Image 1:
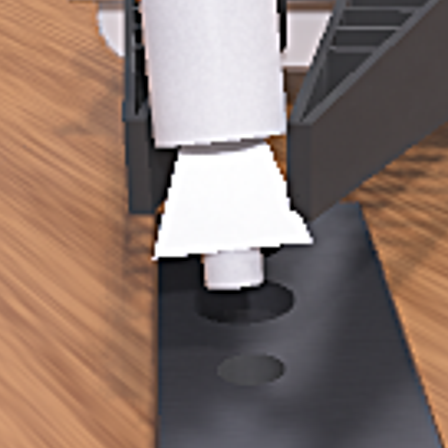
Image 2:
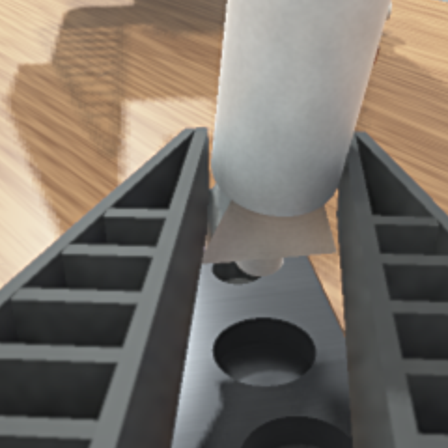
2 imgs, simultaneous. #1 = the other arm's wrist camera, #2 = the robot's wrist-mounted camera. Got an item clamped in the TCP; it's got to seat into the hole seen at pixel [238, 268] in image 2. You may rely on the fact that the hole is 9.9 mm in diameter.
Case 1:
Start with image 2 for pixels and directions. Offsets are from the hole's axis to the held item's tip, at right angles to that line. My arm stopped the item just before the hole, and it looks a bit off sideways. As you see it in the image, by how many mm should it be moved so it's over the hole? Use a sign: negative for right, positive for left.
+3.6 mm
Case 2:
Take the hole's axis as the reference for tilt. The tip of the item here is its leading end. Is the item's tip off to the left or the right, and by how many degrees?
The left, 6°
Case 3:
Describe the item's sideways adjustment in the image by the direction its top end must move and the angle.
Left, 6°
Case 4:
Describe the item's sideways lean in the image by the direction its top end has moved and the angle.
Right, 6°
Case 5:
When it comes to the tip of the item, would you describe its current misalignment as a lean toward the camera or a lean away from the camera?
Away
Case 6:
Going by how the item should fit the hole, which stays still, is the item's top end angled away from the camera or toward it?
The top end is angled 17 degrees toward the camera.
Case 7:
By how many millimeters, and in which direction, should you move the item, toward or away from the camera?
9.5 mm away from the camera
